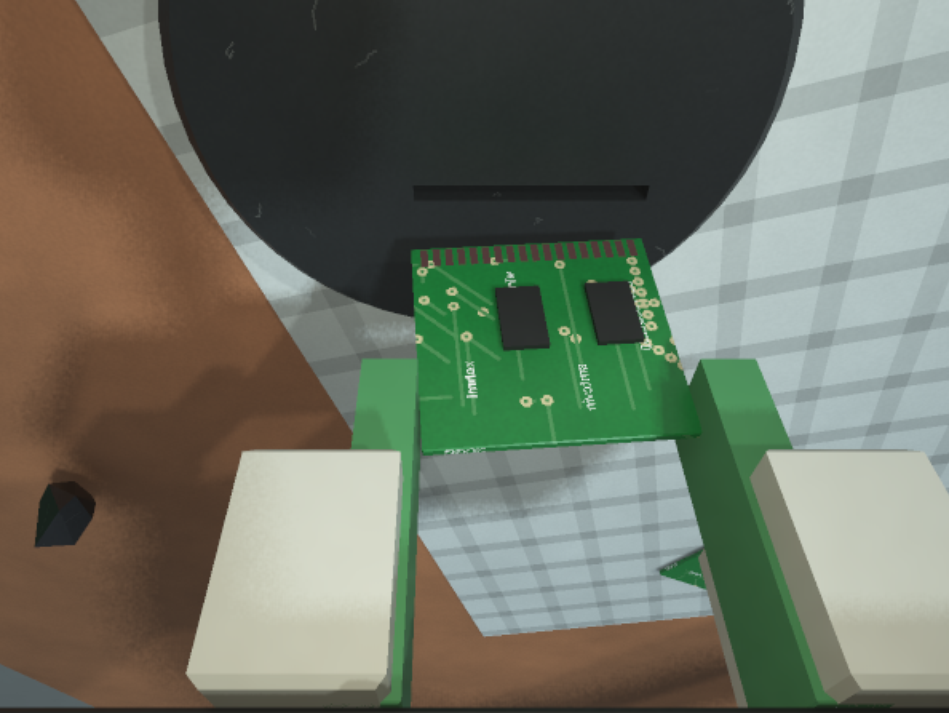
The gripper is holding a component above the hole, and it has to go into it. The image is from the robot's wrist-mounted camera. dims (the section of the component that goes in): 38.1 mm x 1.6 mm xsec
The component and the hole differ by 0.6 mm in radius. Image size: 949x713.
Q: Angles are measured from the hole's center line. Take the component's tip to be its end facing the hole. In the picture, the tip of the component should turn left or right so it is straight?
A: right

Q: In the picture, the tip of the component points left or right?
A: left

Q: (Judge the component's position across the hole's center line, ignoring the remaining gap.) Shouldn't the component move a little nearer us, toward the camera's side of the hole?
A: Yes

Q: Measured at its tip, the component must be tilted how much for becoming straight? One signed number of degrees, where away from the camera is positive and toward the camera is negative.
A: +8.9°

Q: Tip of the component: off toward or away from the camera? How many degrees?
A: Toward, 8.9°

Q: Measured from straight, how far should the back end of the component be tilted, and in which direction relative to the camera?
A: 8.9°, toward the camera

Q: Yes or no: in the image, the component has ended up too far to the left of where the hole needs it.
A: Yes

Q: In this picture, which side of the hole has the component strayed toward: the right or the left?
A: It has strayed toward the left.

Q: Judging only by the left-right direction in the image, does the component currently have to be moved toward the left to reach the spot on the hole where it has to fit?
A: No
